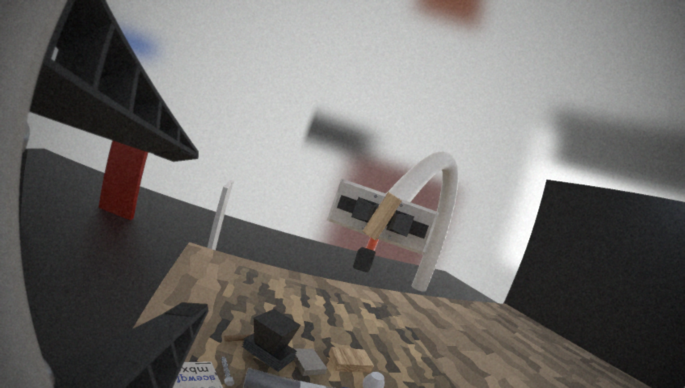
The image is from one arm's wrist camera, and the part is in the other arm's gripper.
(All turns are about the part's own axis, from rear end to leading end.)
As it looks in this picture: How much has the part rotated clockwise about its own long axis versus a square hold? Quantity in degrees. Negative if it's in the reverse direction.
13.8

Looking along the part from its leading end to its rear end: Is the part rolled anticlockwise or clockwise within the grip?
clockwise

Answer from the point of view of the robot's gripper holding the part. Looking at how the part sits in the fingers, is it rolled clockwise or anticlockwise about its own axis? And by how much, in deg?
anticlockwise, 13.8°
